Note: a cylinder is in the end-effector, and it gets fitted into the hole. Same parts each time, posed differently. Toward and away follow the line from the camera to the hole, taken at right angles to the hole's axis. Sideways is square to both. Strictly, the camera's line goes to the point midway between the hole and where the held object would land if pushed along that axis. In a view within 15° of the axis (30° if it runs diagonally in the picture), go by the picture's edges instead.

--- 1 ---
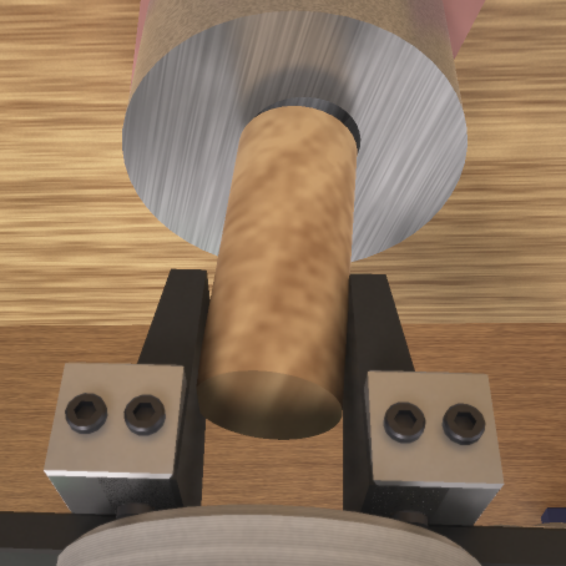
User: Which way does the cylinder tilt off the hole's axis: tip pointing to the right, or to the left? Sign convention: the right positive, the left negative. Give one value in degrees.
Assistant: 5

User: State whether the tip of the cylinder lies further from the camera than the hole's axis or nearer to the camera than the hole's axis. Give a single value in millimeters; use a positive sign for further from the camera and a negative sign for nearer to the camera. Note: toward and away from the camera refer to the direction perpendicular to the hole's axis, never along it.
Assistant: -3
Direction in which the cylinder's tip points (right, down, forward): [0.11, -0.82, 0.56]

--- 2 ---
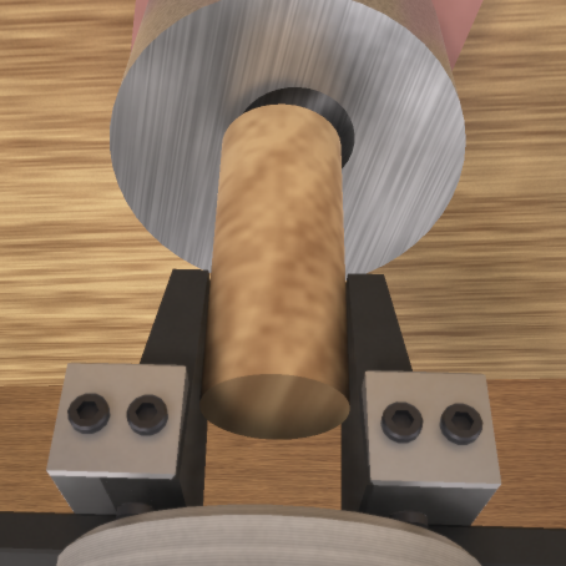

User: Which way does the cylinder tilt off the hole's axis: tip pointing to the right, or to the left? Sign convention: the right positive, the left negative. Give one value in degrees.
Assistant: 0

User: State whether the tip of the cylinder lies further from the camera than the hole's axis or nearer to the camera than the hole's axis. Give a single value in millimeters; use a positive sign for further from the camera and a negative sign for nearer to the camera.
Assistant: 1
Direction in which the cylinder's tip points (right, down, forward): [0.03, -0.83, 0.56]

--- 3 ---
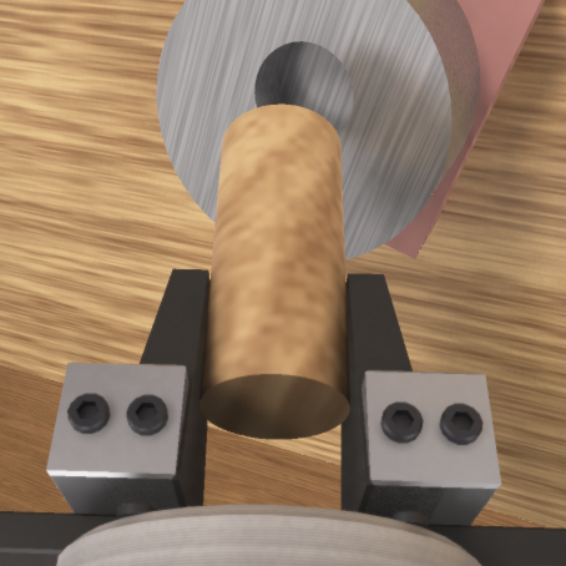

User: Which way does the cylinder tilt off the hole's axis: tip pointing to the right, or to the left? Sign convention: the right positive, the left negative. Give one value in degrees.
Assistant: -19

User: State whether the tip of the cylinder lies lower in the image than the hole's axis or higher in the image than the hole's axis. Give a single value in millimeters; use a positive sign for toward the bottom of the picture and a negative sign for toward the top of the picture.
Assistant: 5
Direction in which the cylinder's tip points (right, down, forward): [0.03, -0.83, 0.56]

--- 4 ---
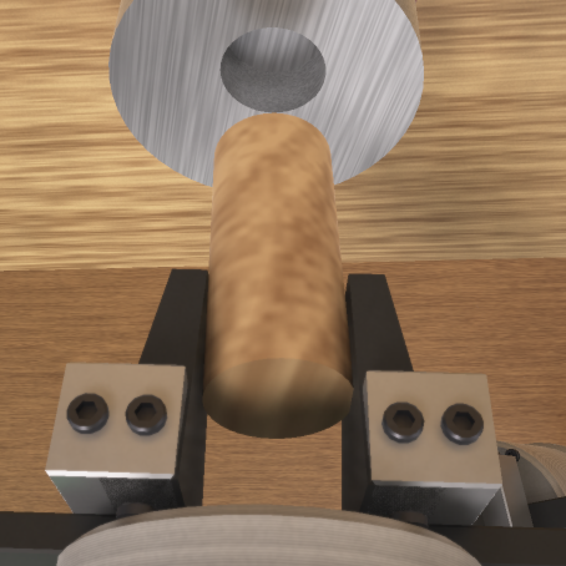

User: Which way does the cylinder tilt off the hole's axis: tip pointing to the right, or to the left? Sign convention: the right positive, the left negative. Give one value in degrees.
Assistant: -2

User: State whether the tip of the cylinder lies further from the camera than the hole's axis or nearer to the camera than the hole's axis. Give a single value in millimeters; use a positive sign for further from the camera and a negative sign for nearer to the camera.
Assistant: -2
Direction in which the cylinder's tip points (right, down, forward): [-0.01, -0.77, 0.63]

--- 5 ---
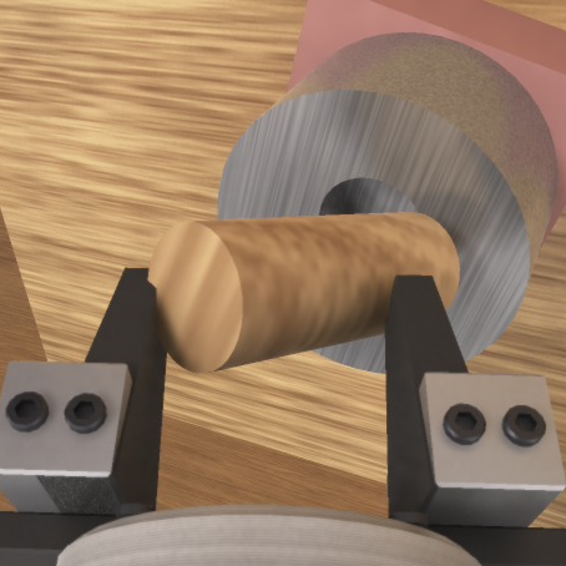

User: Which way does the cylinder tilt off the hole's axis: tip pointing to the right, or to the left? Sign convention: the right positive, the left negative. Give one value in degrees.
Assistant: 29
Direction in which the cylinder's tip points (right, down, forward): [0.72, -0.10, 0.68]

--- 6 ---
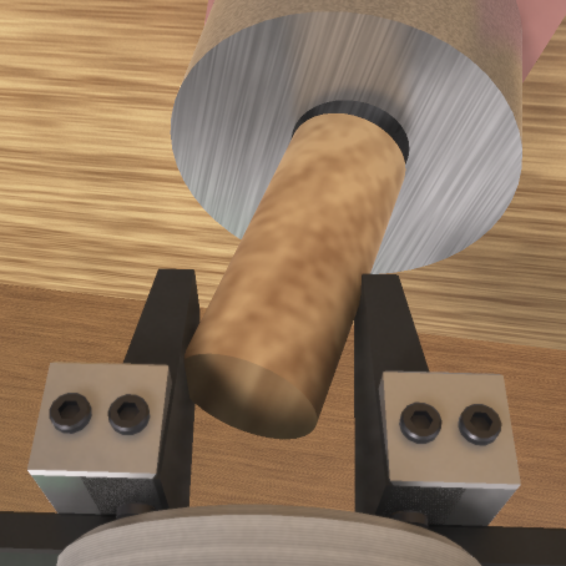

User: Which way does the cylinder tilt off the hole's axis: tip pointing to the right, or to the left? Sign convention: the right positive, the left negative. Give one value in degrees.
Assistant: 9

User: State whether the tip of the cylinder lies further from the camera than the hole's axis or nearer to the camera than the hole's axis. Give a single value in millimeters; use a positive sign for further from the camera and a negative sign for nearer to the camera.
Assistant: 0
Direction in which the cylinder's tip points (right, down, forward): [0.34, -0.76, 0.55]

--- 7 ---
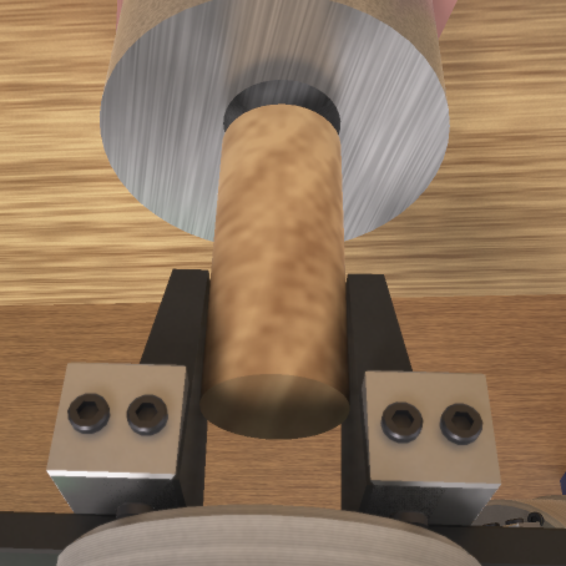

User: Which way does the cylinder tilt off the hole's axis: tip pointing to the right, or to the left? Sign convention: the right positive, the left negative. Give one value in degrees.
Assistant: 0

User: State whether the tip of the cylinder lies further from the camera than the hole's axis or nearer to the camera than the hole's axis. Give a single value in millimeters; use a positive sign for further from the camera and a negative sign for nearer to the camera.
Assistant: 0
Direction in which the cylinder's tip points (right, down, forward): [0.03, -0.83, 0.56]

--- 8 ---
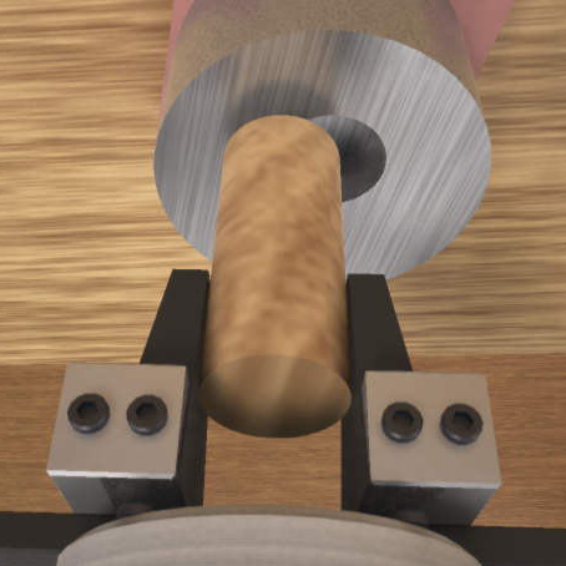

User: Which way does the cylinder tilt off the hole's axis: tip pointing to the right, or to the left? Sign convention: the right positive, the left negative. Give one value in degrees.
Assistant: 0

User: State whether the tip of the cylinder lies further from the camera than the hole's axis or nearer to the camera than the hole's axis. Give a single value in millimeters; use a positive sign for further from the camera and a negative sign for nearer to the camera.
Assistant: -5
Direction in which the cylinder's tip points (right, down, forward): [0.03, -0.76, 0.65]
